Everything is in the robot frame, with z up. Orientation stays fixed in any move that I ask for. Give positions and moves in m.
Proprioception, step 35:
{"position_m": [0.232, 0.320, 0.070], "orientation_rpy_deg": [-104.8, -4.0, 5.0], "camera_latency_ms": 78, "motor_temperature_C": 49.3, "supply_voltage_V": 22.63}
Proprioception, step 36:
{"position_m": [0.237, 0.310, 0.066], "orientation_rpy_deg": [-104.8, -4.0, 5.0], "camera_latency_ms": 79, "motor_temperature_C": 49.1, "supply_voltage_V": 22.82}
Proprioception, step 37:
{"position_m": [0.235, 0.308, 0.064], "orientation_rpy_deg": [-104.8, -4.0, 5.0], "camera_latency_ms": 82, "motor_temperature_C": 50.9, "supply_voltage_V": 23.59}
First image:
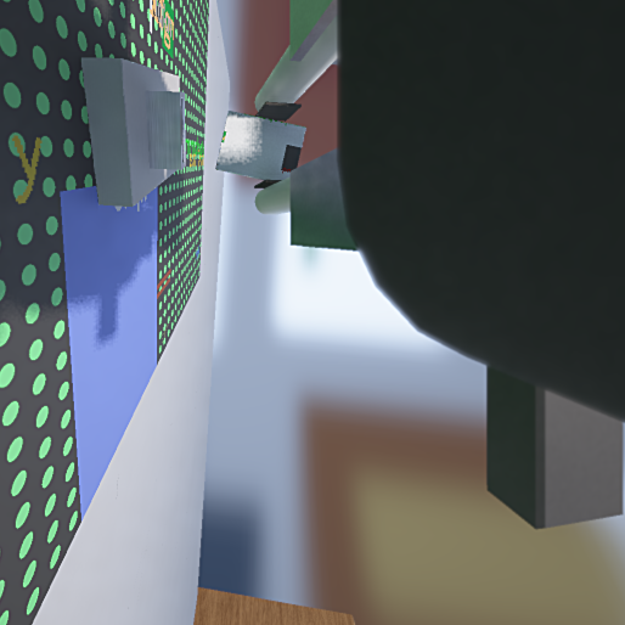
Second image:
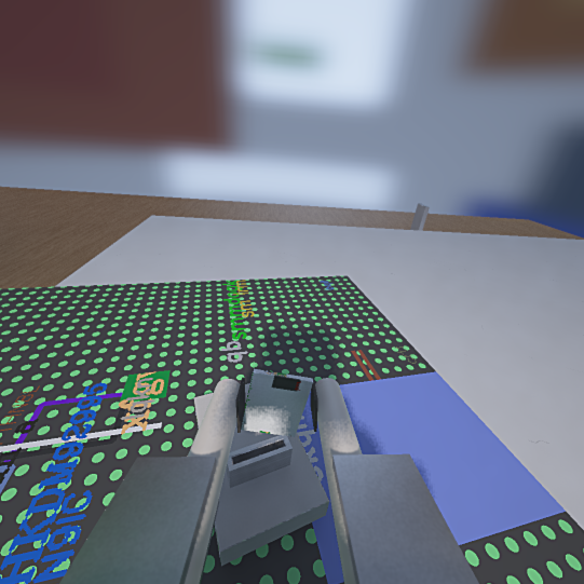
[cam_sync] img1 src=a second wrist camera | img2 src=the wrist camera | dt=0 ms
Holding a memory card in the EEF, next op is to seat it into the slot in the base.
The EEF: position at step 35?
[0.232, 0.320, 0.070]

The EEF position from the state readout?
[0.235, 0.308, 0.064]
